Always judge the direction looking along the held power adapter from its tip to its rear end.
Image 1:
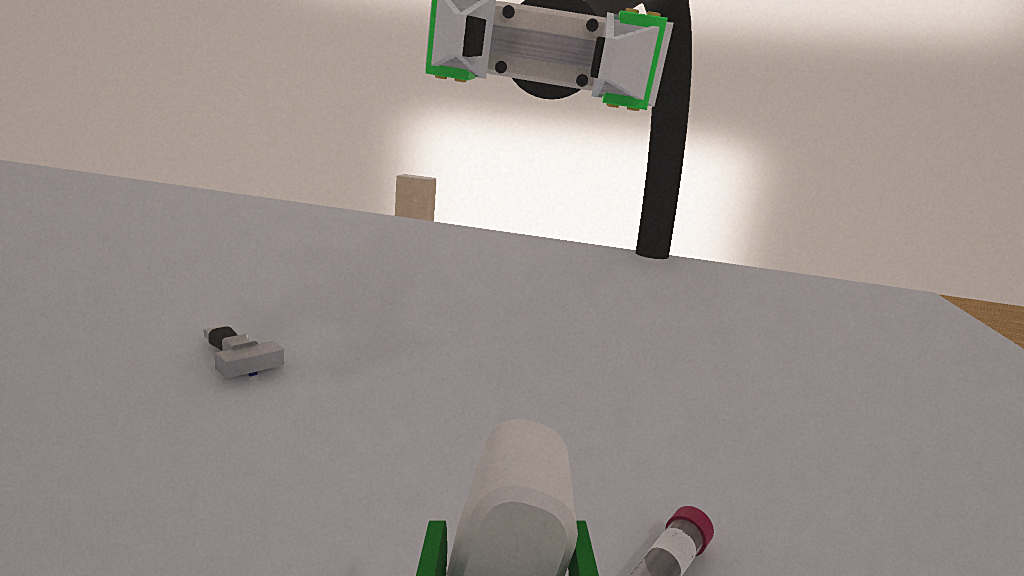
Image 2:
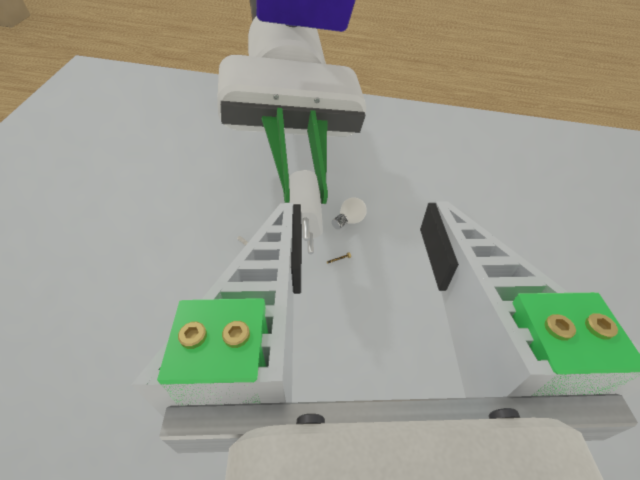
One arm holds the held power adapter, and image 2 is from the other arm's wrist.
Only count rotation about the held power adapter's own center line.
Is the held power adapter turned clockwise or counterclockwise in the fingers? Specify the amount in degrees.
Counterclockwise, 17.7 deg

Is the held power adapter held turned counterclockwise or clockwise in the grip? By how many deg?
Counterclockwise, 17.7 deg
